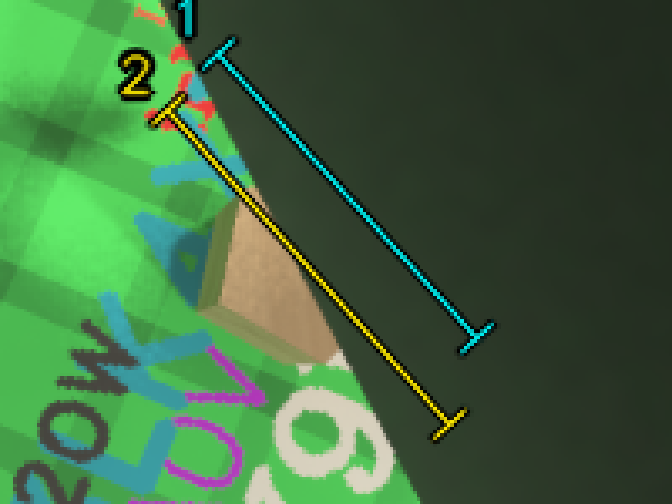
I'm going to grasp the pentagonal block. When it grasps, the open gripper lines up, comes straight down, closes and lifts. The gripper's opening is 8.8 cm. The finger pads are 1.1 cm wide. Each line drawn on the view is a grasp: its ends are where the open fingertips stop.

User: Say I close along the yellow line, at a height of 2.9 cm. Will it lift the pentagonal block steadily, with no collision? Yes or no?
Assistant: Yes
